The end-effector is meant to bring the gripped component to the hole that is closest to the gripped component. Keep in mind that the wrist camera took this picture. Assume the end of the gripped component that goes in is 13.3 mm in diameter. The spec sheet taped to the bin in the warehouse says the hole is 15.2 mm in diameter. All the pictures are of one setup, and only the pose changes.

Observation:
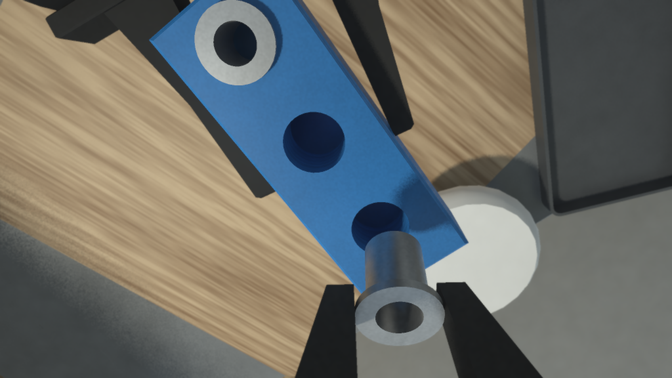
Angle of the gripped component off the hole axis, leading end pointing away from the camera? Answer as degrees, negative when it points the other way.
-14

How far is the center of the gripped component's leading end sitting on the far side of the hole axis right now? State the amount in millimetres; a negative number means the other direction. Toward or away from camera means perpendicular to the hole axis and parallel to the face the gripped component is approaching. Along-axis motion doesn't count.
+1

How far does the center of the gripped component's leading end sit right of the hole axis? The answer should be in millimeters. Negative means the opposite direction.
+2

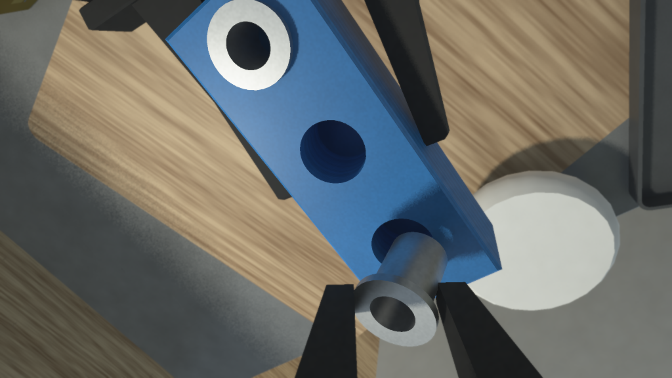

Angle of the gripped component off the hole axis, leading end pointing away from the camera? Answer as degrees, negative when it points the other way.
-8

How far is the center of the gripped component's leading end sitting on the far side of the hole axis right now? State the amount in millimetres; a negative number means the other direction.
0

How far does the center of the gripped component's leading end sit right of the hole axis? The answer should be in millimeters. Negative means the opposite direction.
+4

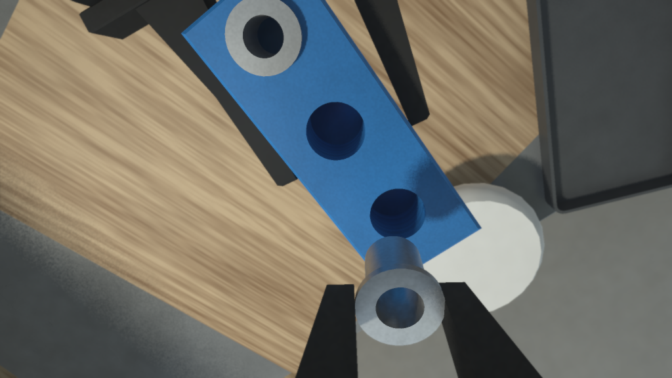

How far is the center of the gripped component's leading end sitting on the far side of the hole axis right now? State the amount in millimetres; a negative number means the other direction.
+3

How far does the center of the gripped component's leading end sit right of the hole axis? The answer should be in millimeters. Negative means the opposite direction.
-4

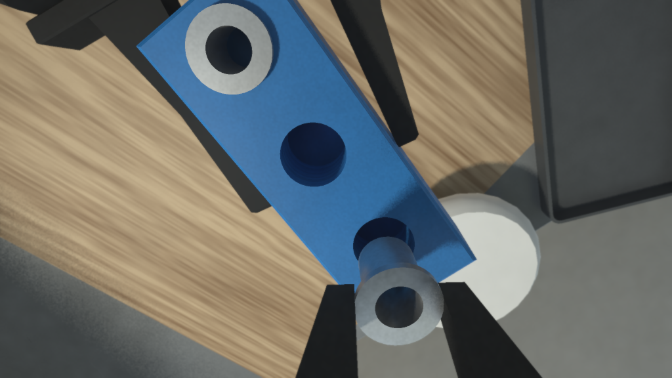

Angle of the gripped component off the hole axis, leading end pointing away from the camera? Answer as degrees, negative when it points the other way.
0

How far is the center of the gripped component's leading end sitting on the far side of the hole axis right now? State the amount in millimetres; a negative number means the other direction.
+2

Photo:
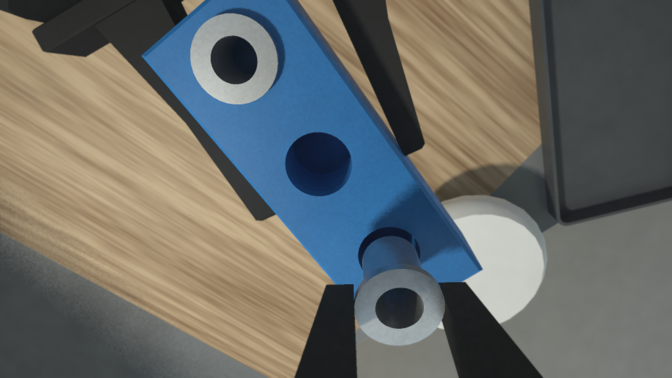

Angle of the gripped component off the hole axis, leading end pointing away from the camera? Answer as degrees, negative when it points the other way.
0

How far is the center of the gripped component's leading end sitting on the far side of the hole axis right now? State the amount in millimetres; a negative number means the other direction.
0

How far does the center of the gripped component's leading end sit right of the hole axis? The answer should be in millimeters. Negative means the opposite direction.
0

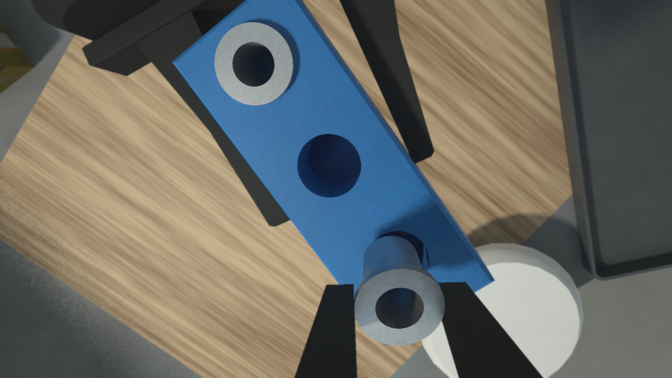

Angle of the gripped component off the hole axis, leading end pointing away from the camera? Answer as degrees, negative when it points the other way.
-9

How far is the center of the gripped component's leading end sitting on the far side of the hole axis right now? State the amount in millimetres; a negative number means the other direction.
-1

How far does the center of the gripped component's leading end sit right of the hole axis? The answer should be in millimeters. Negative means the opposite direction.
-2

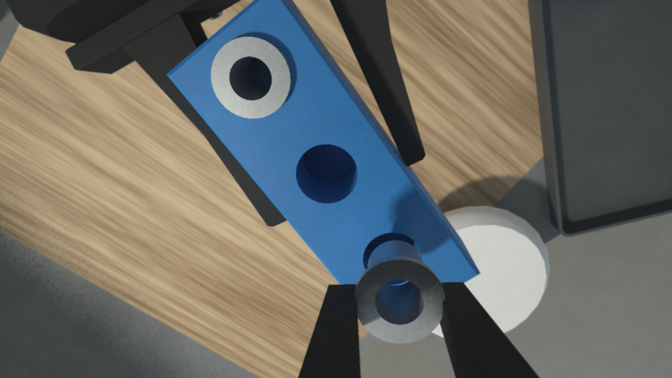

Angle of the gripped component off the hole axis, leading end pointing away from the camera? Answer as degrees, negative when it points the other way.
+7

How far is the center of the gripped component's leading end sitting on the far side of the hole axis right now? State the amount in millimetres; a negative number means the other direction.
-3

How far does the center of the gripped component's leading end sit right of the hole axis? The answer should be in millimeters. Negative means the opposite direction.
+1

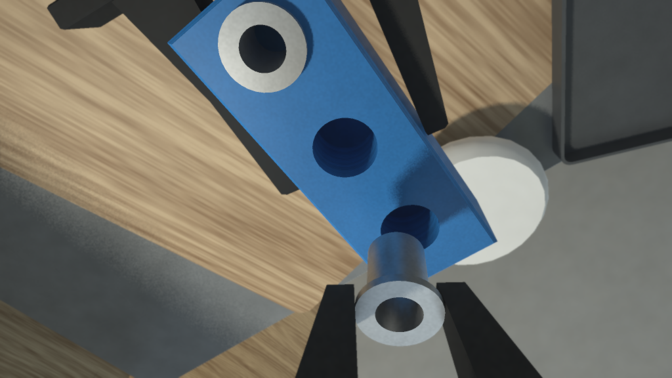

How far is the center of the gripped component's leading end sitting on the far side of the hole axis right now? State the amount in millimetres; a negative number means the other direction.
-2

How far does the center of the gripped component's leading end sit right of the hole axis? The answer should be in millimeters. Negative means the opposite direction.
-5
